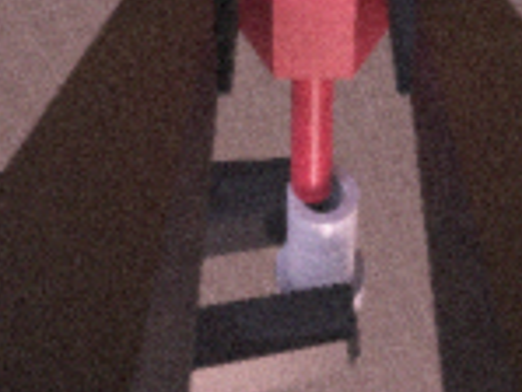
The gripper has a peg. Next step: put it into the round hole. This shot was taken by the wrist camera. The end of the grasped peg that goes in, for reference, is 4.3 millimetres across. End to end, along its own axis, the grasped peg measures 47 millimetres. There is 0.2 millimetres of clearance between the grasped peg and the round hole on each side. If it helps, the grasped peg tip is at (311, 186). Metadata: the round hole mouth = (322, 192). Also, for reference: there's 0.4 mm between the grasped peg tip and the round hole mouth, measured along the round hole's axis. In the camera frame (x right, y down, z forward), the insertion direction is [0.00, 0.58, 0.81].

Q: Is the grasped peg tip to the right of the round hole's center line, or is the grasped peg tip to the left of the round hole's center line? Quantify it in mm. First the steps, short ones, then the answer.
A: Tip at (311, 186), round hole at (322, 192)
Gap along the axis ≈ 0.4 mm
Pushed straight in, it lands at (311, 188)
Its miss has a component of 11.7 px left
Scale that way ≈ 9.19 px/mm
Offset = 11.7 / 9.19 = 1.3 mm
Answer: 1.3 mm left

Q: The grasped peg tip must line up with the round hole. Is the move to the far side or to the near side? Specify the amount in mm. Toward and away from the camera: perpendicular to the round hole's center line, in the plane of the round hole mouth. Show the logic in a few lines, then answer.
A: Tip at (311, 186), round hole at (322, 192)
Gap along the axis ≈ 0.4 mm
Pushed straight in, it lands at (311, 188)
Its miss has a component of 4.5 px to the far side
Scale that way ≈ 8.14 px/mm
Offset = 4.5 / 8.14 = 0.6 mm
Answer: 0.6 mm to the near side

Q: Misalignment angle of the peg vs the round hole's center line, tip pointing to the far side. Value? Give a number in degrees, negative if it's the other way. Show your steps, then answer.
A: If it were straight, the peg would be seen about 29° from end-on
It's seen about 35° from end-on
Its back end leans 35 - 29 = 6° to the far side, so its tip points to the near side
Answer: -6

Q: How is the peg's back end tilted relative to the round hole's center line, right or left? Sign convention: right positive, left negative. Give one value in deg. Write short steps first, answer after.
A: Tip at (311, 186)
20 mm back along its center line: (312, 71)
If it were straight, that would be at (313, 89)
The difference has a component of 1.4 px left
At about 10.05 px/mm, that's 1.4 / 10.05 = 0.1 mm
Its back end leans asin(0.1 / 20) = 0° that way
Answer: 0
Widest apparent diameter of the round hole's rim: 43 px
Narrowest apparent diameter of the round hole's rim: 38 px
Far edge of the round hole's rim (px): (323, 173)
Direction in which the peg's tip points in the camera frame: [0.00, 0.67, 0.74]
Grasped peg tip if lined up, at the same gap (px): (323, 191)
